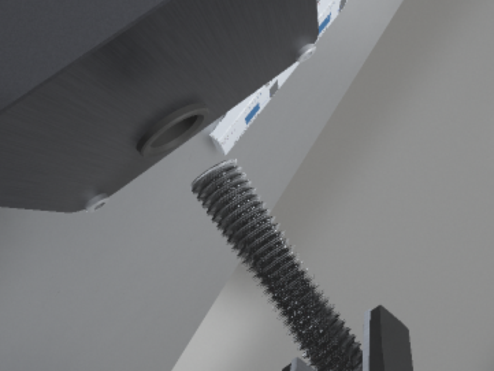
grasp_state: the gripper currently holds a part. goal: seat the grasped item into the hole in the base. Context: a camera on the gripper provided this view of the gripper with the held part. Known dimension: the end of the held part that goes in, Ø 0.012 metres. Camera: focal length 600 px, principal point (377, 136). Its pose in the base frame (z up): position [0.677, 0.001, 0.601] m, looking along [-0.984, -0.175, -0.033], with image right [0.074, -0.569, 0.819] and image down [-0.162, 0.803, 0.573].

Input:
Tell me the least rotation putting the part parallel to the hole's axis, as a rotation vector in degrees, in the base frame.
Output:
[3, -1, 0]
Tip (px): (212, 173)
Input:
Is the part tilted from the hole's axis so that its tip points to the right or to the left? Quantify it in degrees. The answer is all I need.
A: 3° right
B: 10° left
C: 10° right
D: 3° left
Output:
A
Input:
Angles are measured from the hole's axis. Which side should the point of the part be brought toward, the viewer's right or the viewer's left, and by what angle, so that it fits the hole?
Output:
The viewer's left, 3°
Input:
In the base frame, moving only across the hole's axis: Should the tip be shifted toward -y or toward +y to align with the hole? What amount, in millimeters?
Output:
+y, 1 mm
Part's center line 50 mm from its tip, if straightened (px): (351, 357)
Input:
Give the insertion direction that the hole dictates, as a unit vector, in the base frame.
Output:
[0.00, -0.29, -0.96]
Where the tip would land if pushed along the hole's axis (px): (178, 127)
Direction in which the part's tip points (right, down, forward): [-0.58, -0.81, 0.11]
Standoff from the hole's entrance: 13 mm
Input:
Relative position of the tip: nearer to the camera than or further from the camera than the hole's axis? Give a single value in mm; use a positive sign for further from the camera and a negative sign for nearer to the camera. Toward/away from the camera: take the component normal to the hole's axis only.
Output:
-3
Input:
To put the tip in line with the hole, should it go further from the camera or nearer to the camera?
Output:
Further
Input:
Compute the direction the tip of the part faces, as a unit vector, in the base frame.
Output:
[-0.02, -0.34, -0.94]
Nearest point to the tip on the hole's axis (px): (210, 178)
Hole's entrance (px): (176, 134)
